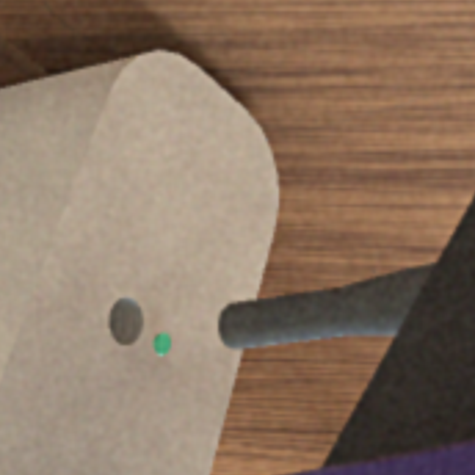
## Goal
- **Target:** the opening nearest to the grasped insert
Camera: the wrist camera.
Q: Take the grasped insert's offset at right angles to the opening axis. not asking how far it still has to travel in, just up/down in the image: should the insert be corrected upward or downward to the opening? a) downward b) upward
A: b
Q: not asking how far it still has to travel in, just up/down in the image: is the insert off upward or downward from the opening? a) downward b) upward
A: a
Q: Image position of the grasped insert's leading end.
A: (232, 326)
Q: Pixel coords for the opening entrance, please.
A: (126, 321)
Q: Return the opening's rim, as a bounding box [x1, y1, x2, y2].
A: [108, 297, 143, 345]
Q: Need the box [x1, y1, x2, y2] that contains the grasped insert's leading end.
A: [217, 302, 247, 350]
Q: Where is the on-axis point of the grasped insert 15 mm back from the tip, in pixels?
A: (374, 306)
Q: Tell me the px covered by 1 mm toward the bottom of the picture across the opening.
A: 11.0
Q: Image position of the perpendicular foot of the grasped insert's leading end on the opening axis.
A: (237, 305)
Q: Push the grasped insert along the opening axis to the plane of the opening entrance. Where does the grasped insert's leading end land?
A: (120, 341)
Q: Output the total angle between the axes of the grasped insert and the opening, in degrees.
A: 0°
